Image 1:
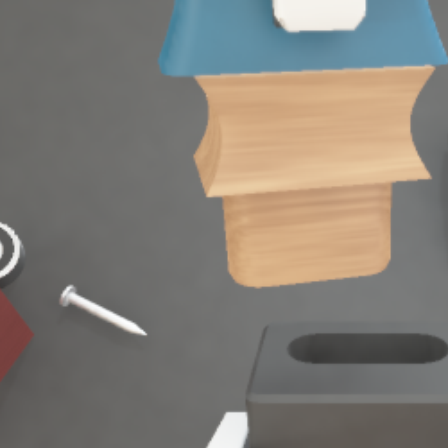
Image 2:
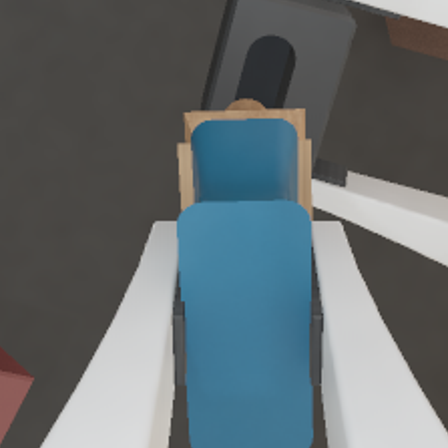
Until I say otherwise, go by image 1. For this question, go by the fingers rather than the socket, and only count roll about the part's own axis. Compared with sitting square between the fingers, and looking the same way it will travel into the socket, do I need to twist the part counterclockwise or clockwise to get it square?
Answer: clockwise
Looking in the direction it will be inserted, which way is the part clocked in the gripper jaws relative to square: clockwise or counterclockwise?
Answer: Counterclockwise
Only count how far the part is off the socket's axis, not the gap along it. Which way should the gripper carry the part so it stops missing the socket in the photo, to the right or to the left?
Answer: It should carry it to the right.
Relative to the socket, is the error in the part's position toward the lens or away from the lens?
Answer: Away from the lens
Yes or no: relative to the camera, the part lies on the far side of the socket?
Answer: Yes
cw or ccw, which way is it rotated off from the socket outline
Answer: ccw
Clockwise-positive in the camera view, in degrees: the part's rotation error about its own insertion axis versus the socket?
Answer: -16°
